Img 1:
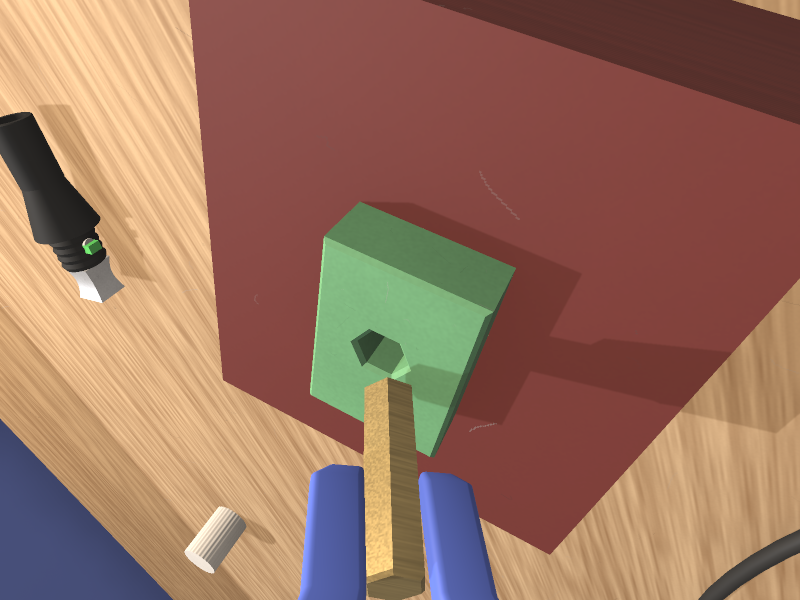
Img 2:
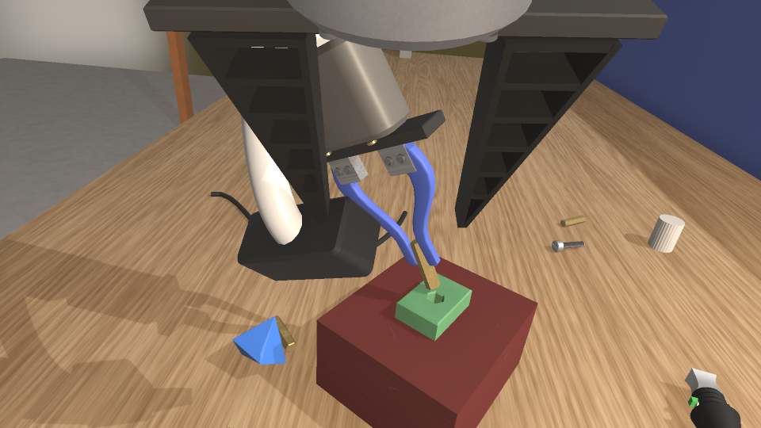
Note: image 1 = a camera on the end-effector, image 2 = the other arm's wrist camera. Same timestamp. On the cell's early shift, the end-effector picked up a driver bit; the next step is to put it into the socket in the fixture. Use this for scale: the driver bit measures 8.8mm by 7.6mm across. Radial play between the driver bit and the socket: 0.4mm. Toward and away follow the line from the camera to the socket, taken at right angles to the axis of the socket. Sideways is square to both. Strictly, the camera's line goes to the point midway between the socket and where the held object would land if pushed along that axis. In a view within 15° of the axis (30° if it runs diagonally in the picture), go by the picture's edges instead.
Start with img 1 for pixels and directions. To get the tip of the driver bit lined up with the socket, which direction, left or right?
Left
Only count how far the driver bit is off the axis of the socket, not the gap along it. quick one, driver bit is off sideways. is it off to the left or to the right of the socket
to the right
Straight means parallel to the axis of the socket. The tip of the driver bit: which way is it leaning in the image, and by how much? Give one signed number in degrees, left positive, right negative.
25°
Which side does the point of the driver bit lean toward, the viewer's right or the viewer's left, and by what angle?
The viewer's left, 25°
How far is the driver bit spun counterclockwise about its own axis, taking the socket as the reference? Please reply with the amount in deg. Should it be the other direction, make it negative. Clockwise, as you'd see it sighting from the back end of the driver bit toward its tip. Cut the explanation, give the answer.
-18
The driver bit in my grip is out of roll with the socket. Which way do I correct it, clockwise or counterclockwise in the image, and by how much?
Counterclockwise, by 18°.
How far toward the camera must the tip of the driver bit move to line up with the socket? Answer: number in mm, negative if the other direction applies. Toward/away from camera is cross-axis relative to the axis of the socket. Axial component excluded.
2.3
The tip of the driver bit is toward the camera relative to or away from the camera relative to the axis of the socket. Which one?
Away
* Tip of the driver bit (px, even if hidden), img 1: (388, 392)
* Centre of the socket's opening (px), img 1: (380, 355)
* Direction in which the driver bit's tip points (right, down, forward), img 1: [-0.04, -0.64, 0.77]
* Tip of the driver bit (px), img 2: (433, 286)
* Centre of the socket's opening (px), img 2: (435, 297)
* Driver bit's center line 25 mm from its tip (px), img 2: (420, 249)
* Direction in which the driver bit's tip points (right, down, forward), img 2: [0.34, 0.91, 0.25]
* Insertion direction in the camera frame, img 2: [-0.07, 0.87, 0.48]
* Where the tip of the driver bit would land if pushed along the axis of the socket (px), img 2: (432, 291)
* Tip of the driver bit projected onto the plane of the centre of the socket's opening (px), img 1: (398, 377)
